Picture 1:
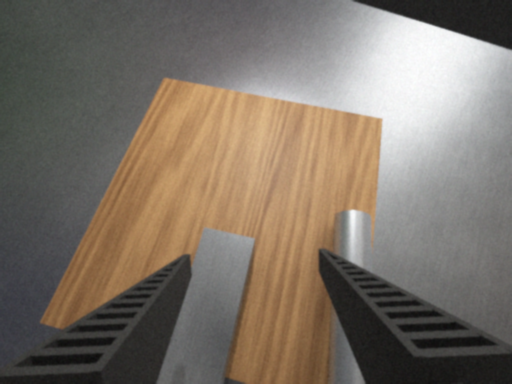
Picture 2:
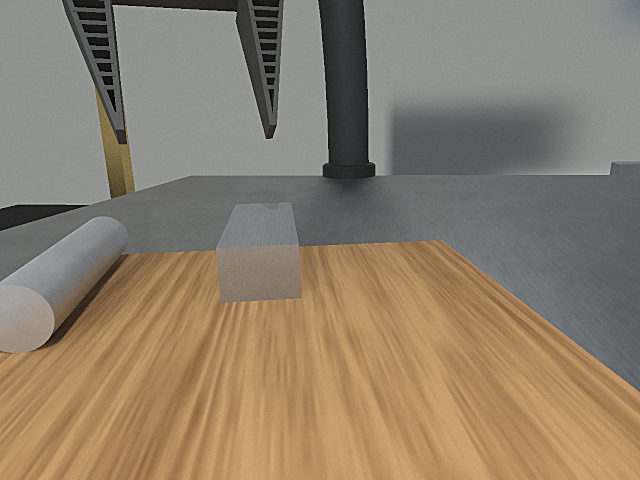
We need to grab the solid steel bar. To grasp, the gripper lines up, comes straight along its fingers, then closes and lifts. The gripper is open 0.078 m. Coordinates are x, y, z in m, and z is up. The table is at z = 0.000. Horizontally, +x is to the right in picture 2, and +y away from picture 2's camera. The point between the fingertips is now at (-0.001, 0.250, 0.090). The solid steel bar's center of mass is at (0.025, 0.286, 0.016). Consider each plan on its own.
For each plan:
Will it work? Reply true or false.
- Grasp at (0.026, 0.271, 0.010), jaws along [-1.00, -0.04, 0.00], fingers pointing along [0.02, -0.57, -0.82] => true
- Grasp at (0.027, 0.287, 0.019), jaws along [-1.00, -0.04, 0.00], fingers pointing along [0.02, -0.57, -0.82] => true
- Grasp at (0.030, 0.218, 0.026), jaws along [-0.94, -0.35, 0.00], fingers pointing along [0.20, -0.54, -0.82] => false
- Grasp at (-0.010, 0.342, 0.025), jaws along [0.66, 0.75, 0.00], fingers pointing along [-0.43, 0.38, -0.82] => false
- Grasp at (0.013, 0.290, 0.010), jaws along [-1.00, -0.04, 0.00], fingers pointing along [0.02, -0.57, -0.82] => true
